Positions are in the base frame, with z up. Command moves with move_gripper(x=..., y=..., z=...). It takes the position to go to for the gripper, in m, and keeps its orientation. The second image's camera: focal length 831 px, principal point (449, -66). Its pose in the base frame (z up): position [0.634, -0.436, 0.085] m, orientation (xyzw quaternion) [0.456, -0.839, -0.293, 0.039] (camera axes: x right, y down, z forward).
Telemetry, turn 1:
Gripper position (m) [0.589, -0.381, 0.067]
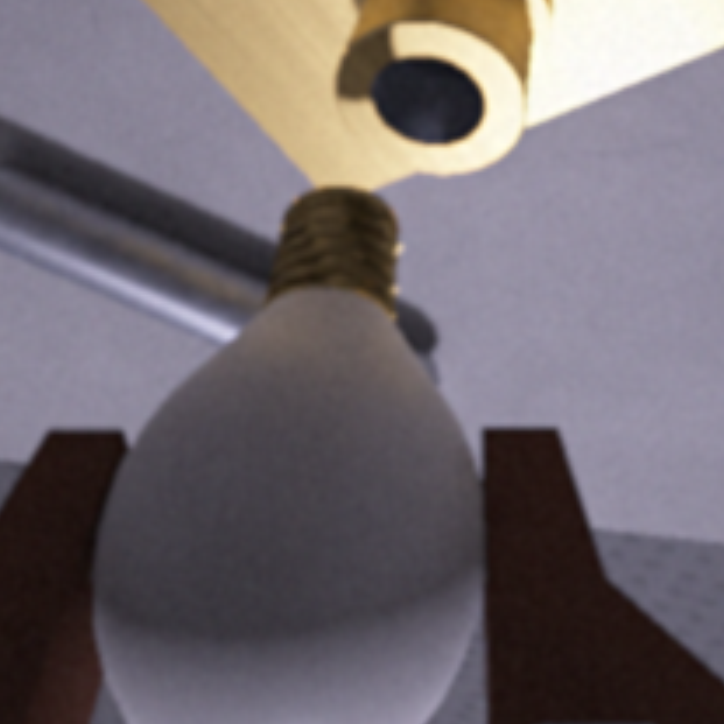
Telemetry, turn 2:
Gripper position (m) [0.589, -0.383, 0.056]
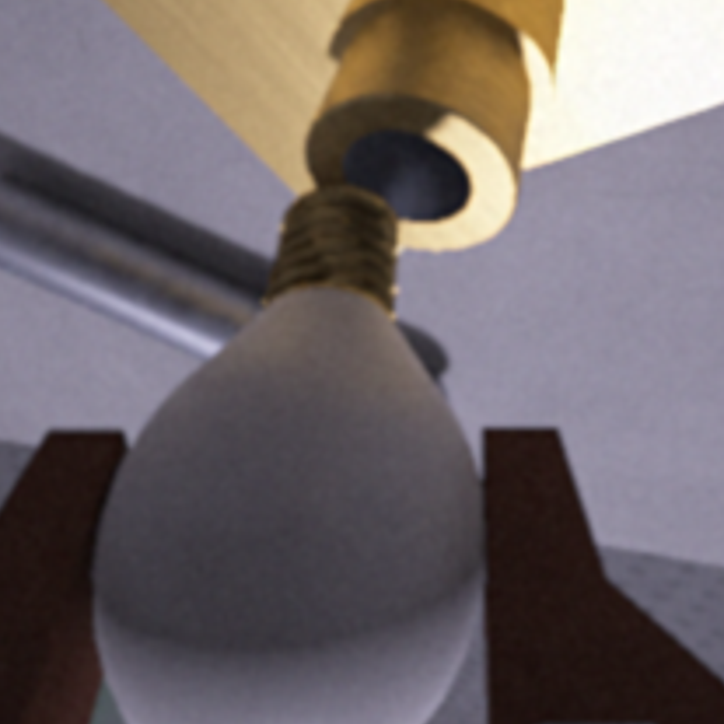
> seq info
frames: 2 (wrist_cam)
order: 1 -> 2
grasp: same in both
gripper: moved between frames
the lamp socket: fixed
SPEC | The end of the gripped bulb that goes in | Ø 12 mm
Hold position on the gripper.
move_gripper(x=0.589, y=-0.383, z=0.056)
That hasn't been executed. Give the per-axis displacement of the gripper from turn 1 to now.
[0.000, -0.002, -0.011]
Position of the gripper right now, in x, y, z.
[0.589, -0.383, 0.056]
